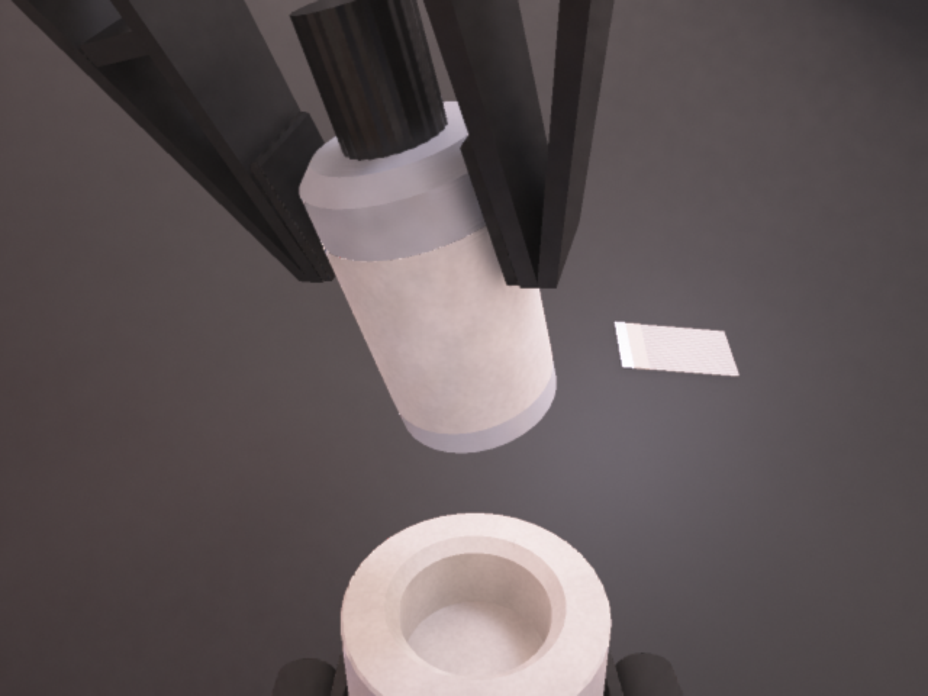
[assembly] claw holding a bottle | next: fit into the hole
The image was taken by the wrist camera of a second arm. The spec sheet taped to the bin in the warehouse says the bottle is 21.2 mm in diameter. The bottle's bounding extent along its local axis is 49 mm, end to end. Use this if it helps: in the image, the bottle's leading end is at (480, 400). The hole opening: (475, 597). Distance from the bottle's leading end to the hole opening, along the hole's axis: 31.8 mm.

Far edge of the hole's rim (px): (475, 543)
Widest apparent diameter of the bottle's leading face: 127 px
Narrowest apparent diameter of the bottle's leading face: 87 px
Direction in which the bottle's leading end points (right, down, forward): [0.24, 0.75, 0.61]
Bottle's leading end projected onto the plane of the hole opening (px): (480, 581)
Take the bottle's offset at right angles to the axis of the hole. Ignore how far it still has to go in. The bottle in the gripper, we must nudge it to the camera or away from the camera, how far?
To the camera, 3.3 mm.
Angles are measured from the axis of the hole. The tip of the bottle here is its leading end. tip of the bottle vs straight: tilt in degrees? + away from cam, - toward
+17°
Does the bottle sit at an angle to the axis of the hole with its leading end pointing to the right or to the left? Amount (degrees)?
Right, 13°
